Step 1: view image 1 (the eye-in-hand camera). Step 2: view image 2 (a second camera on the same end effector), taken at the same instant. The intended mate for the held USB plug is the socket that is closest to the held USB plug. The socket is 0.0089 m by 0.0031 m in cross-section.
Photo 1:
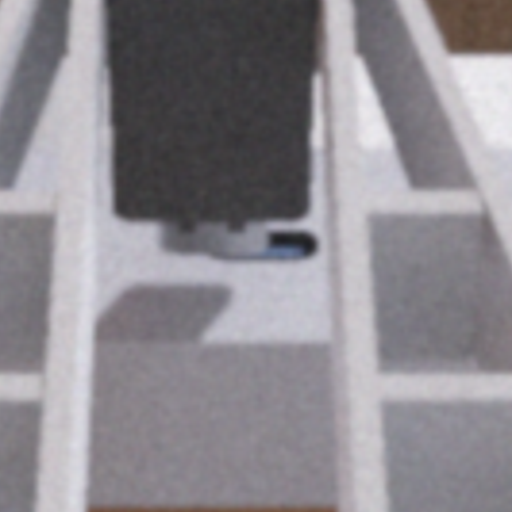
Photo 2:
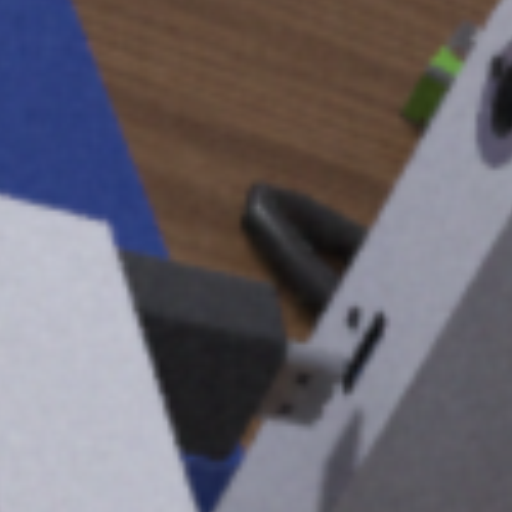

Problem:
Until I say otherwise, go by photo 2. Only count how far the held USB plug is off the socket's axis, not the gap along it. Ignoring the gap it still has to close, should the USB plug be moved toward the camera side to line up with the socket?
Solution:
Yes
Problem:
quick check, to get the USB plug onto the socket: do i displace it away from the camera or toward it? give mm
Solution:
toward the camera, 1 mm
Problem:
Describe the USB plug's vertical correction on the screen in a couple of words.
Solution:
Move it up
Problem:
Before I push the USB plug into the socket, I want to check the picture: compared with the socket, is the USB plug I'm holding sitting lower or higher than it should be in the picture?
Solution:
lower
